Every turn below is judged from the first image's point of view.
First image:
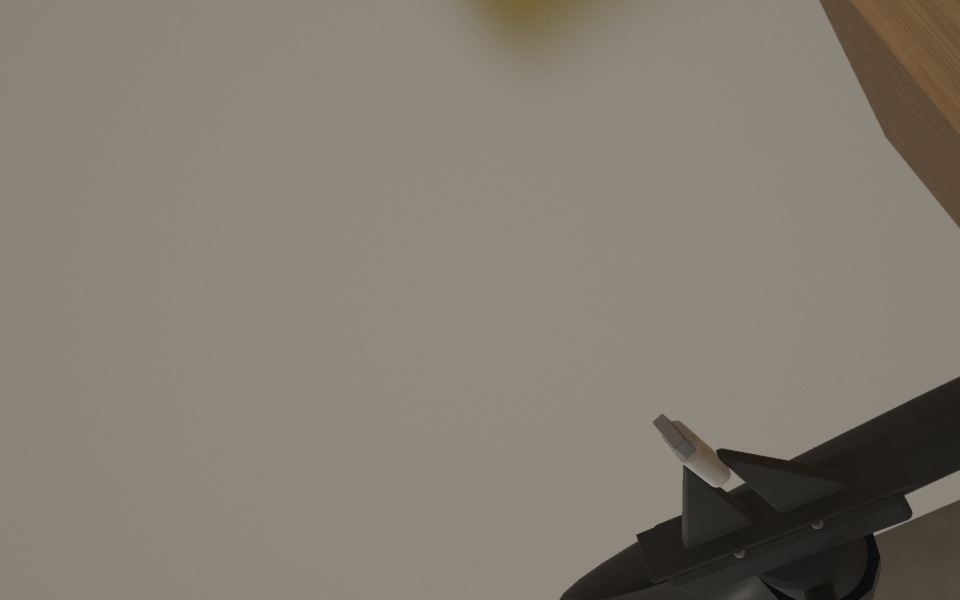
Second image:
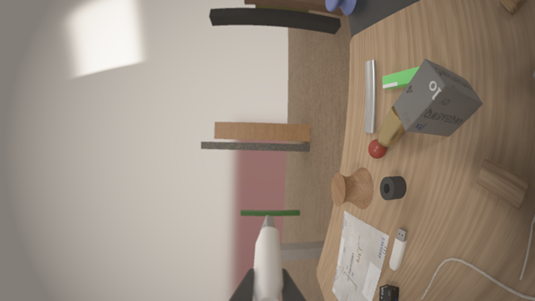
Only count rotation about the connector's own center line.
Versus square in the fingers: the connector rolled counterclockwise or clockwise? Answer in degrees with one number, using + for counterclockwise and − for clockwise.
18.3

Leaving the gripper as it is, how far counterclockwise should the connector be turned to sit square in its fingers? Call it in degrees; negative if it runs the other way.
-18.3
